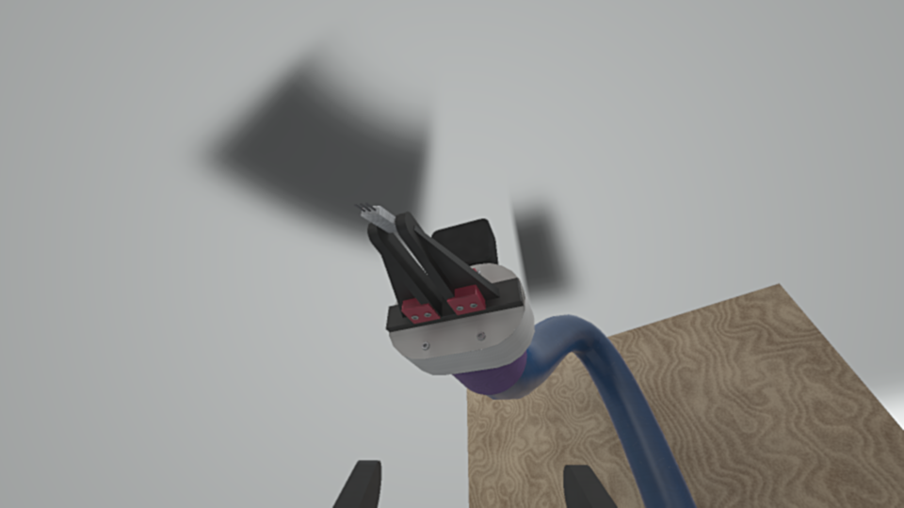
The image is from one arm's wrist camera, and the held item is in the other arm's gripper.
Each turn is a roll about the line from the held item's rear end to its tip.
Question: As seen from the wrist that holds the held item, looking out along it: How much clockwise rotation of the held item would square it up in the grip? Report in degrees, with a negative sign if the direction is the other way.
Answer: 12

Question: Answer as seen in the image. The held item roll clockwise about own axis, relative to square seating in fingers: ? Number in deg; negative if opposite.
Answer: 12

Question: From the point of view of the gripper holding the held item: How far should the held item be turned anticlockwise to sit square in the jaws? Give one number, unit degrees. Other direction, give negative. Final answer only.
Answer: -12

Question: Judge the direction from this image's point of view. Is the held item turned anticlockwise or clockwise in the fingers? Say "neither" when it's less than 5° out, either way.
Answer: clockwise
